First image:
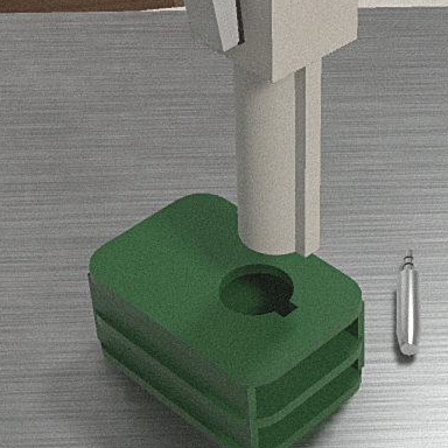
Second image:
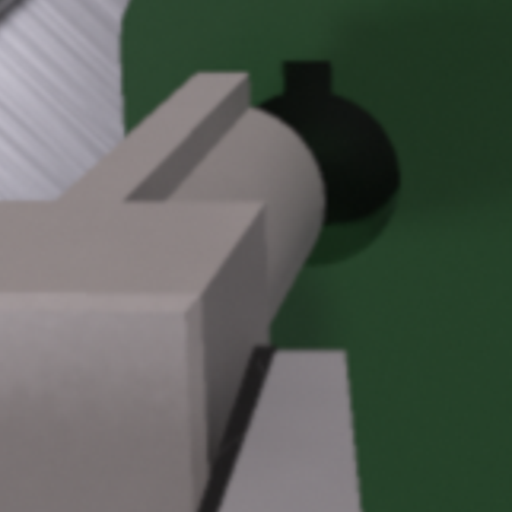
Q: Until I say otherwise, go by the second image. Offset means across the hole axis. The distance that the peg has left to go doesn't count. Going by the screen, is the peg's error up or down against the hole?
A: The error is up on the screen.

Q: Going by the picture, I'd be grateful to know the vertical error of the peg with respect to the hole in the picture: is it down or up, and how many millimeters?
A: Up, 2.2 mm

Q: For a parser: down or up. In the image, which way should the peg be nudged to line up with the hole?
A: down

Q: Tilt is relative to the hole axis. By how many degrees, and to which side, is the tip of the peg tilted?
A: 2° to the right

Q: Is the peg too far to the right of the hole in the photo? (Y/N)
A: N
